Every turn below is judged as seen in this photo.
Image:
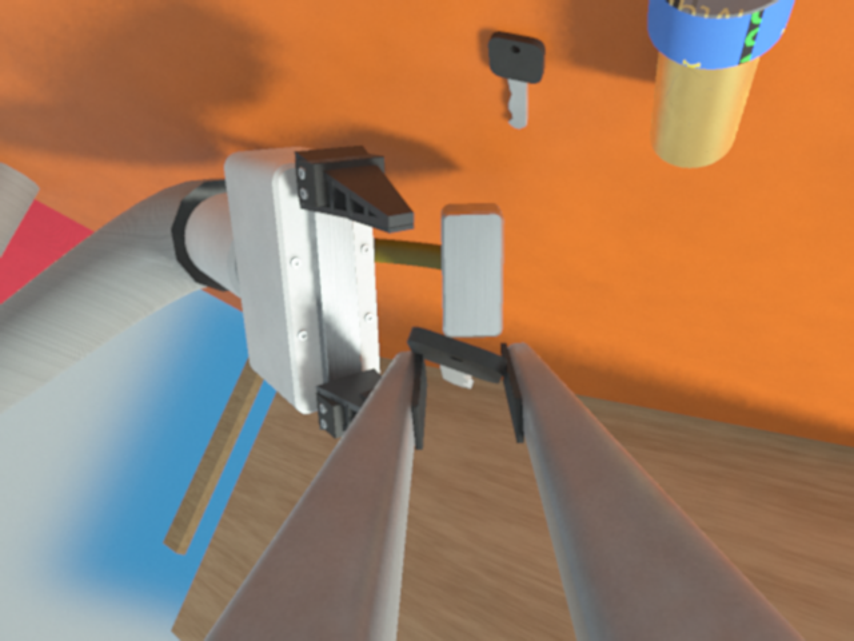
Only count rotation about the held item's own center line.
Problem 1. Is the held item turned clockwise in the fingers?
yes
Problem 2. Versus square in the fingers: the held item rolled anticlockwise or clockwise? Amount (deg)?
24° clockwise
